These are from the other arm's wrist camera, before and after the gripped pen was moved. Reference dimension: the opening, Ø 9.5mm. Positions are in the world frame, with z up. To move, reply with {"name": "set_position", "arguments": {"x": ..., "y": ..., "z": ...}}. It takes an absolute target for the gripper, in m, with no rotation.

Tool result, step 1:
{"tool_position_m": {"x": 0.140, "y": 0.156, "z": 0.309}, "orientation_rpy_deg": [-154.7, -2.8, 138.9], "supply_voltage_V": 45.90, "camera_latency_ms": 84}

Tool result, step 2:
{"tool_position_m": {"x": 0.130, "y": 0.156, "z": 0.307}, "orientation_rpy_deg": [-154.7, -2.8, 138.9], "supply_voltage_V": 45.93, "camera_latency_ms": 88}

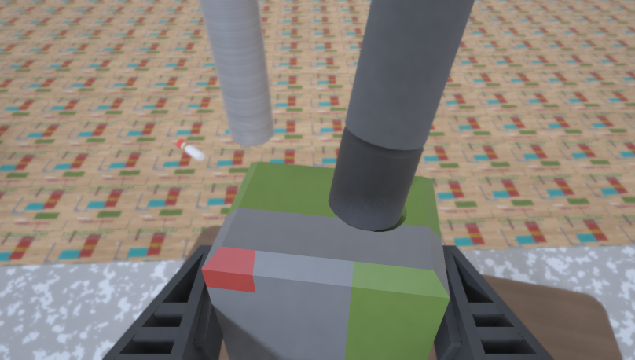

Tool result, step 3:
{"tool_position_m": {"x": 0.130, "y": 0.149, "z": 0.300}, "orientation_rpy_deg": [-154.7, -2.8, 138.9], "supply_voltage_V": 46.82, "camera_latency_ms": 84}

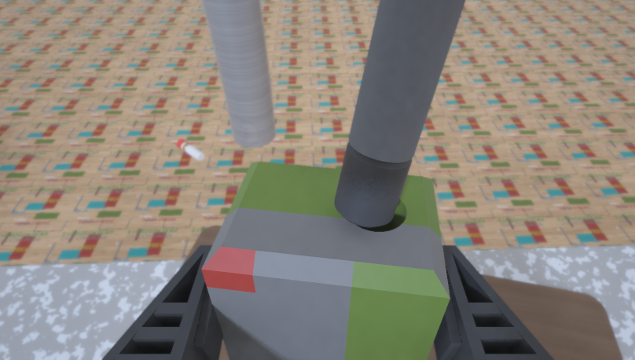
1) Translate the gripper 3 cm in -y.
{"name": "set_position", "arguments": {"x": 0.130, "y": 0.119, "z": 0.300}}

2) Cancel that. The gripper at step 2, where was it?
{"x": 0.130, "y": 0.156, "z": 0.307}
